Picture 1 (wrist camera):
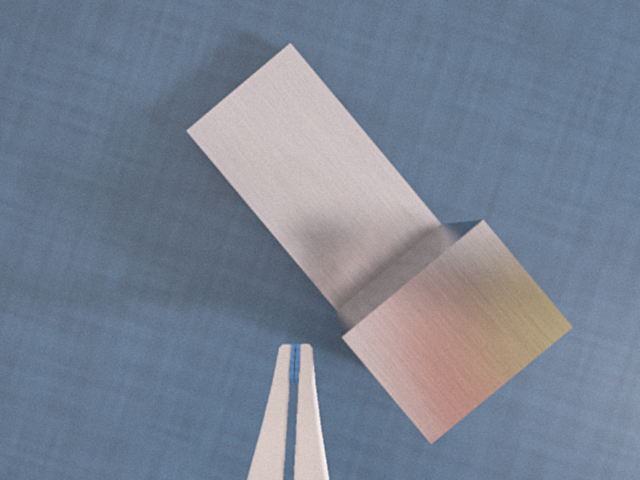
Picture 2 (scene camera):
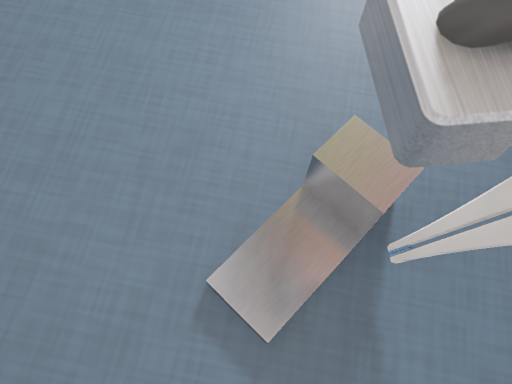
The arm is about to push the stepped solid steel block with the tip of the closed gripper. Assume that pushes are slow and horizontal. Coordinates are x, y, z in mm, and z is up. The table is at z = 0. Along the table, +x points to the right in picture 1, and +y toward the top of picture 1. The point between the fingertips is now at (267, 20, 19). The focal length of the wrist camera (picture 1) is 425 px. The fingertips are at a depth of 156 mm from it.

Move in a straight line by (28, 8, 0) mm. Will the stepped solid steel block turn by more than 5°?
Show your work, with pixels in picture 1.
The push goes from (296, 347) to (371, 326).
In picture 1, it goes mostly right.
The center of mass is at (392, 268).
The push's line passes below the center of mass.
Pushing right, below the center of mass, turns it counterclockwise.
Answer: Yes.
